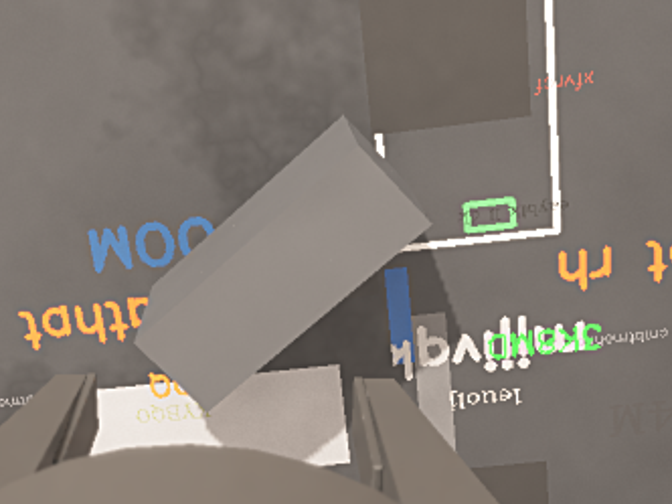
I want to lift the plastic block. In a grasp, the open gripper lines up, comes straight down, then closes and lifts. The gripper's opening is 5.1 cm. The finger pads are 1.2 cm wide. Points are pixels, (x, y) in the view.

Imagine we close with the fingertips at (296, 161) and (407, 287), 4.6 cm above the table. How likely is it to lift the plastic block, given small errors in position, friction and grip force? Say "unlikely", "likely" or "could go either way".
could go either way
